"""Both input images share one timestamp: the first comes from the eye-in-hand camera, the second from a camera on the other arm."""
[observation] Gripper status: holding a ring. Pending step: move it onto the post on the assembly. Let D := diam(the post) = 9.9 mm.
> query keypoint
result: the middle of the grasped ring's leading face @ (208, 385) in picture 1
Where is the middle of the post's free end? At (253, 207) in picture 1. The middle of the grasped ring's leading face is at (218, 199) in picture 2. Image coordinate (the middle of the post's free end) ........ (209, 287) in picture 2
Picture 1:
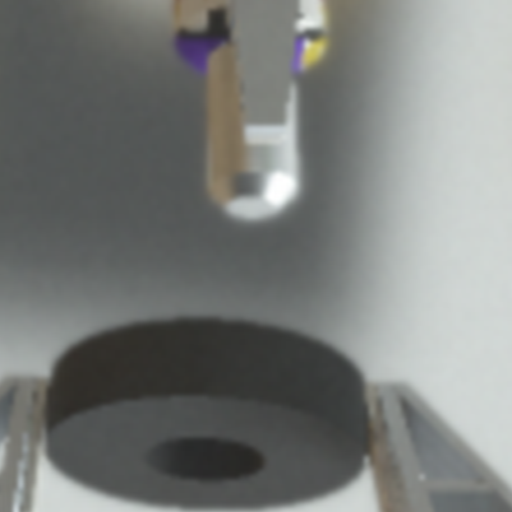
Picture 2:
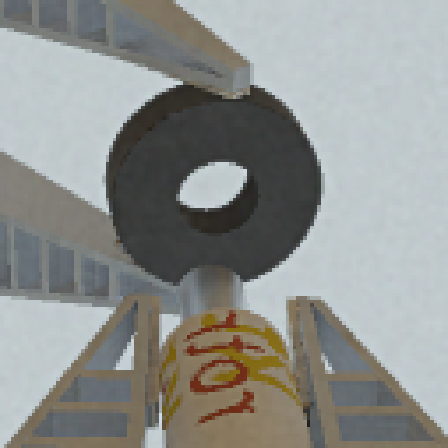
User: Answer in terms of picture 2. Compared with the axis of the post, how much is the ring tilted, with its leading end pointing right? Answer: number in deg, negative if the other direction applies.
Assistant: 5

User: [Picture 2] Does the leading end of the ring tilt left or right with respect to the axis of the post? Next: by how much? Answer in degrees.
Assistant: Right, 5°

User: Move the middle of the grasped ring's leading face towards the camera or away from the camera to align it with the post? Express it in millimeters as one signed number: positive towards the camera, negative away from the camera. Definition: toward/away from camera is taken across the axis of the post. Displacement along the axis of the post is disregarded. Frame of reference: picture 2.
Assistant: -4.2

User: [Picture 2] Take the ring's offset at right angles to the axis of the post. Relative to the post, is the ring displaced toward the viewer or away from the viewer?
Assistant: Toward the viewer

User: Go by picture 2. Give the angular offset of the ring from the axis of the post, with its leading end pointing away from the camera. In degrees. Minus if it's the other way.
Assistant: 4

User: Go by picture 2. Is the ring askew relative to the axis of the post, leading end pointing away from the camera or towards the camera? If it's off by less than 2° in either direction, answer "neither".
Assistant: Away
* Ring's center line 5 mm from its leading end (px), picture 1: (206, 428)
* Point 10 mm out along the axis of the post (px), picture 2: (203, 255)
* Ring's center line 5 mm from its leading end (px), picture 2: (212, 184)
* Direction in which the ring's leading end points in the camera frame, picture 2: [0.15, 0.53, -0.83]
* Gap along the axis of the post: 19.4 mm
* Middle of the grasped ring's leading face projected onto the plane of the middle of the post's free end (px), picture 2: (231, 257)
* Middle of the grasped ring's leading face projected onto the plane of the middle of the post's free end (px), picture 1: (207, 218)

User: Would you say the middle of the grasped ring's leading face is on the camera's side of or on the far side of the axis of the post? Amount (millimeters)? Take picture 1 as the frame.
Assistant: Far side, 2.8 mm
